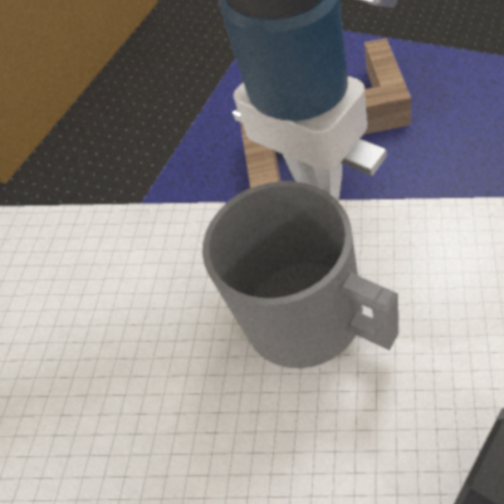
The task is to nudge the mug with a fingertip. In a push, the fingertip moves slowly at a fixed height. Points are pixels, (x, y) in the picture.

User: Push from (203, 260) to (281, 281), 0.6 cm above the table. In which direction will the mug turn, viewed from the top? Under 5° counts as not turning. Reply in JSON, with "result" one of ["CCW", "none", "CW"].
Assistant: {"result": "CW"}
